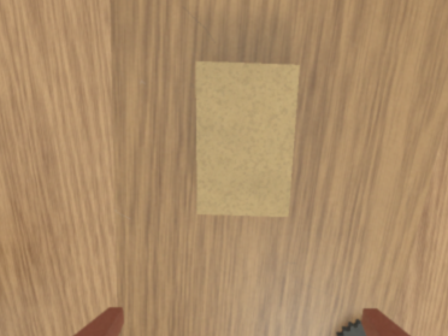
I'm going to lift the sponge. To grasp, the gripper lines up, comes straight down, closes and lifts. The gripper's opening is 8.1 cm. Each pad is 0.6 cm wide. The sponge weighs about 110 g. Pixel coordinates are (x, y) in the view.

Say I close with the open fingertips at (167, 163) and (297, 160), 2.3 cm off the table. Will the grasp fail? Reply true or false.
false
